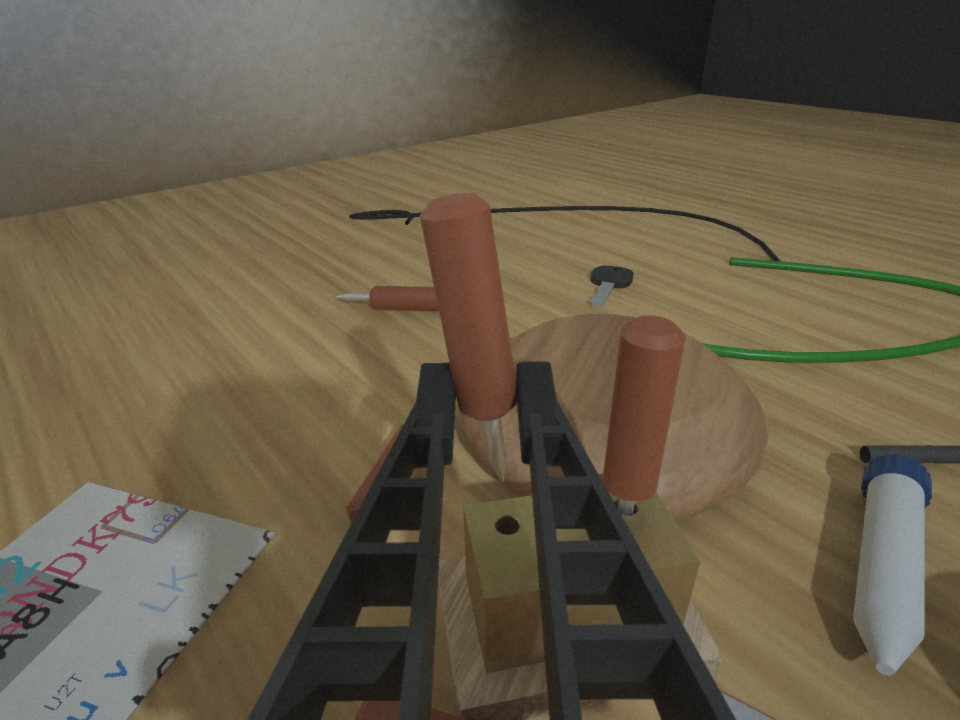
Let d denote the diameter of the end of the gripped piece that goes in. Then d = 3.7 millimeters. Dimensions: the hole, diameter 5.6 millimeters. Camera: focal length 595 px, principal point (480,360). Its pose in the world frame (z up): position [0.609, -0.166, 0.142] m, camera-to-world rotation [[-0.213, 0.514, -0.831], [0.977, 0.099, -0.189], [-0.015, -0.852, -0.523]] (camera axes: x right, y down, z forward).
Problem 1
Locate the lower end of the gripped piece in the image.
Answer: (502,480)

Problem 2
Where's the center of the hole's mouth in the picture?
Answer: (507,524)

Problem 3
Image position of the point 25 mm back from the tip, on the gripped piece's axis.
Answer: (485,384)

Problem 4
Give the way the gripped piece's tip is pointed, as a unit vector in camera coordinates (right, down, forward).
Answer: [0.16, 0.88, 0.45]

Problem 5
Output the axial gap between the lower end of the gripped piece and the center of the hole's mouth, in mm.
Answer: 14

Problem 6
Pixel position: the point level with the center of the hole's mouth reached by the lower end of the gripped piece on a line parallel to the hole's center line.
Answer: (502,524)

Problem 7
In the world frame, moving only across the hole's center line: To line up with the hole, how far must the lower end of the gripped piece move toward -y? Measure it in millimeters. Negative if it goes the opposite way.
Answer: -1

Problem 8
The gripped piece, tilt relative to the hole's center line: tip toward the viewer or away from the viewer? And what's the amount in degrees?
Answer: 4° toward

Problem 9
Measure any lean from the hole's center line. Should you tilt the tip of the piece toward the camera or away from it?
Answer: away

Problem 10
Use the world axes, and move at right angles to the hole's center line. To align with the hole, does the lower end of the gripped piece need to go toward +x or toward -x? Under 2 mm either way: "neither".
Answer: neither

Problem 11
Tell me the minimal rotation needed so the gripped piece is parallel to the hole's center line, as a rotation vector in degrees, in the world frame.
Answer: [-9, 3, 0]

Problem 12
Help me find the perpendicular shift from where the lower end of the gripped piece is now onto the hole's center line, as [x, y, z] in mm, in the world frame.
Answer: [-0.1, 1.3, 0.0]

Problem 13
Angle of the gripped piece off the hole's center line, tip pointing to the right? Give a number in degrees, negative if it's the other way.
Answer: 8

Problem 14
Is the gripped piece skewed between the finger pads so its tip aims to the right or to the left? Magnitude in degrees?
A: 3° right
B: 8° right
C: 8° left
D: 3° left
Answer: B
